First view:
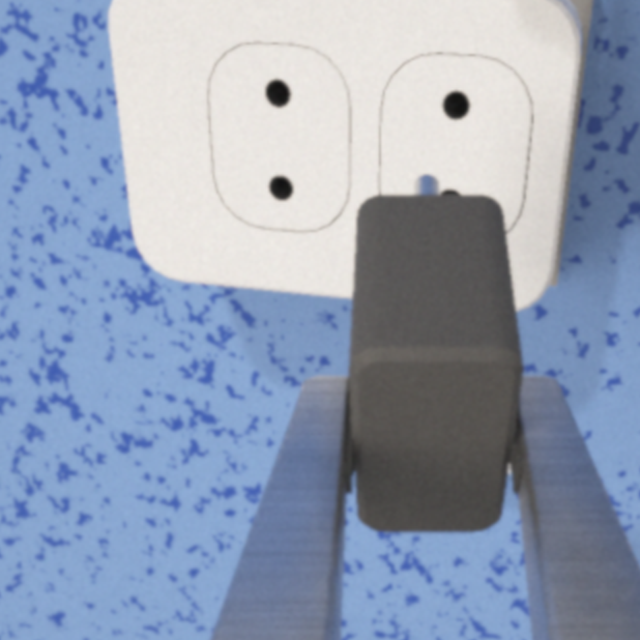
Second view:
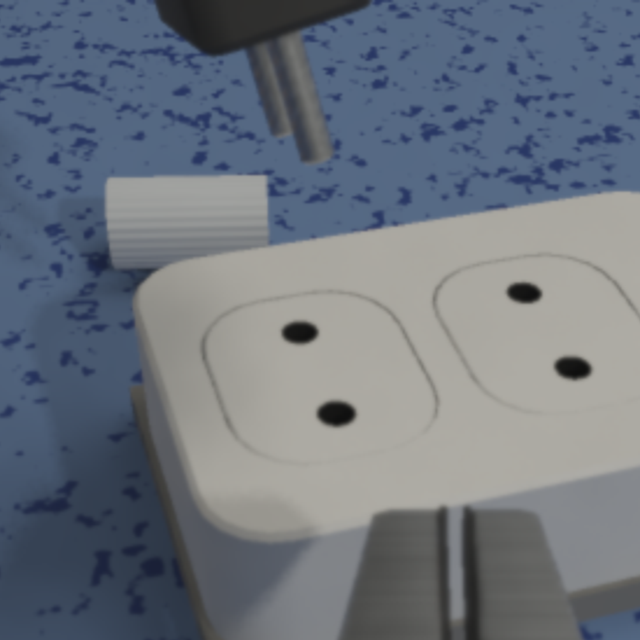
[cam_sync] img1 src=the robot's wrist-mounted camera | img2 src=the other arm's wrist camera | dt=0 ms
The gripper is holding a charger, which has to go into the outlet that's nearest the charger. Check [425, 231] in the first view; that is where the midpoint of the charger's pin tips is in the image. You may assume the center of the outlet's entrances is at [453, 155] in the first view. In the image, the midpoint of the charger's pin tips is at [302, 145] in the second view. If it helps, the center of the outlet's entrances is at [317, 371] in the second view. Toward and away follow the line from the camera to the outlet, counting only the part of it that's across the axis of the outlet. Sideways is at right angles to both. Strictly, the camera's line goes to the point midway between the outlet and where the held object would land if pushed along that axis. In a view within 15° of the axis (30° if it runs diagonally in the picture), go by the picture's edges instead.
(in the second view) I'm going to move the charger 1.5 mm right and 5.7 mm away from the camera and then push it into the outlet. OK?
Not yet. That move goes the wrong way. Tilt the charger's back end 15 deg right and 16 deg towards the camera, pivoting on its tip. Shift the charger 1.5 mm right and 5.7 mm towards the camera. Then push it straight in.
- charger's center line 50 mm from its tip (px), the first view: [432, 456]
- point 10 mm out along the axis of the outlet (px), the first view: [446, 166]
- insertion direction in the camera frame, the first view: [0.19, -0.48, 0.86]
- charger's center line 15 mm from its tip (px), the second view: [266, 24]
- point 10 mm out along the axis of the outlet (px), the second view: [316, 315]
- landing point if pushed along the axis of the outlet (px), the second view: [307, 346]
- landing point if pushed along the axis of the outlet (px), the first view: [450, 184]

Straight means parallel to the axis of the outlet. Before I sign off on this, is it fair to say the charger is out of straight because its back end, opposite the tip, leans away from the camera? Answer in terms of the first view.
Yes

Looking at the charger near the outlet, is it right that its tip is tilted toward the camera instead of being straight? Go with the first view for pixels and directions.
Yes
